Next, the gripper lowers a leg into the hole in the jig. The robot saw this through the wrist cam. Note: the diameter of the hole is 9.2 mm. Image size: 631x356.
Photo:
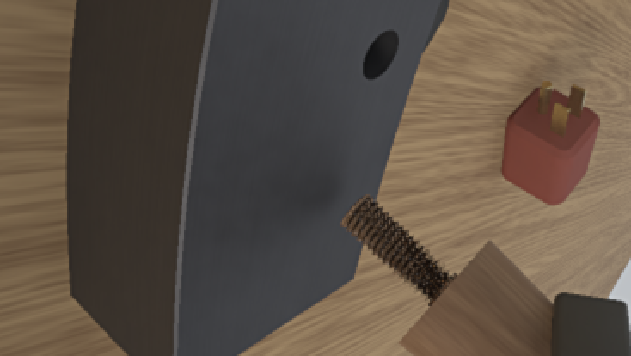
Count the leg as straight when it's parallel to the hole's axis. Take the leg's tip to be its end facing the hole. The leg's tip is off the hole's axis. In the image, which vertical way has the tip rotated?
Up

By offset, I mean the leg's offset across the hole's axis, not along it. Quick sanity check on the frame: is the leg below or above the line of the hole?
Below

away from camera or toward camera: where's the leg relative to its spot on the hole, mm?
away from camera, 14.7 mm

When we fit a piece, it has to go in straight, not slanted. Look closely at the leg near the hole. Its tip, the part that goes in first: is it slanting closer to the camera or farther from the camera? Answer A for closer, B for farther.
A

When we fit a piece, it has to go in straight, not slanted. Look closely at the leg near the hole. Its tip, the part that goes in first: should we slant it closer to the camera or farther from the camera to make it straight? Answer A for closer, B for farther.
B
